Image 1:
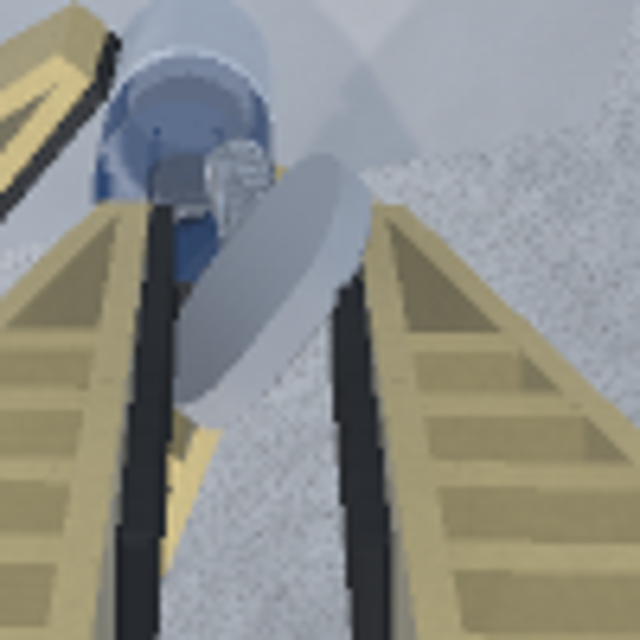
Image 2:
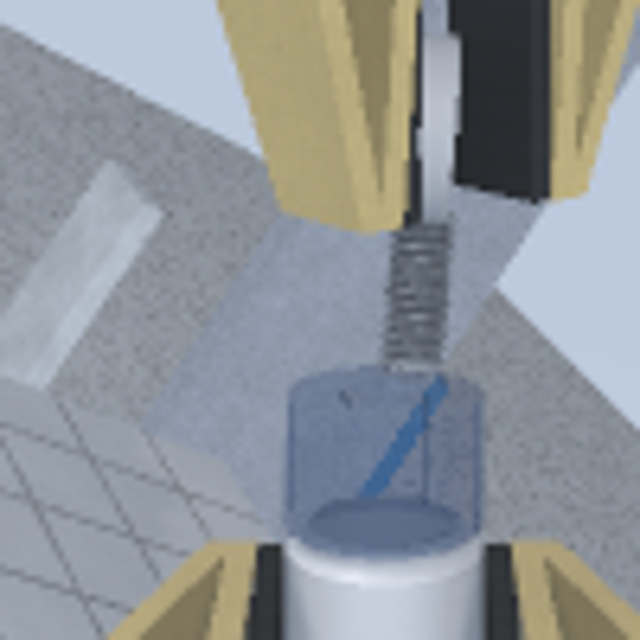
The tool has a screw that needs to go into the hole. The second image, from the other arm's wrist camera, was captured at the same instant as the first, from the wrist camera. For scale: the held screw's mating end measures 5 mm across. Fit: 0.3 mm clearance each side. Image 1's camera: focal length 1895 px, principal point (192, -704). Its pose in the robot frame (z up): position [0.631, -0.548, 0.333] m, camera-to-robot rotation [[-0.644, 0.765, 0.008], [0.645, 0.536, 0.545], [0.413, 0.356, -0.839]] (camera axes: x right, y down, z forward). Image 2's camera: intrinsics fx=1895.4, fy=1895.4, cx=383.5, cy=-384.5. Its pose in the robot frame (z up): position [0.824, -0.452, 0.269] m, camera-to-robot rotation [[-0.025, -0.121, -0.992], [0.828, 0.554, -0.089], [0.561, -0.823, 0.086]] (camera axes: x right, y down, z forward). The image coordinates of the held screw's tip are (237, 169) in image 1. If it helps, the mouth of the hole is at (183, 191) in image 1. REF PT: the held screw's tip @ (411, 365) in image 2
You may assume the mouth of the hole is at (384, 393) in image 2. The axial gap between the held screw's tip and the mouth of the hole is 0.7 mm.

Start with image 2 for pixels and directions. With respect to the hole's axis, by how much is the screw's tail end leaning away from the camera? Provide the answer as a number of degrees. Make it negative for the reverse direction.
+4
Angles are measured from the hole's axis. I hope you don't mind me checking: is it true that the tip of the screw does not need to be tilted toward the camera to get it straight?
Yes
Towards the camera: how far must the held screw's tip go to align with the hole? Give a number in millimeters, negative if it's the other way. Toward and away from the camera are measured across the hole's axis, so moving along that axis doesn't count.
+4.2
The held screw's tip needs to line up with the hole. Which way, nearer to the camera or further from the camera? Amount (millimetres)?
4.2 mm nearer
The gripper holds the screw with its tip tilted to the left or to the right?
The tip is tilted to the left.
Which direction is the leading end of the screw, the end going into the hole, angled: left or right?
left
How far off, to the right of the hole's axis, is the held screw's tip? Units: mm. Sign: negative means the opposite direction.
+1.9
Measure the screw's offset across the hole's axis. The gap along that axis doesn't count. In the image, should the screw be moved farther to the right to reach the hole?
No
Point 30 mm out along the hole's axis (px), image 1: (166, 430)
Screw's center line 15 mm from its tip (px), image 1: (264, 272)
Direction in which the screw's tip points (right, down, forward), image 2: [-0.10, 0.98, -0.18]
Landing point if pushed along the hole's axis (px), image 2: (410, 375)
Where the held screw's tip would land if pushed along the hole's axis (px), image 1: (237, 165)
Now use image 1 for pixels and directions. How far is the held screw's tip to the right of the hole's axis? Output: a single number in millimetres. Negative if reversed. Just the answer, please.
+4.0
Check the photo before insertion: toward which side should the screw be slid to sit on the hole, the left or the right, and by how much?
The left, 4.0 mm
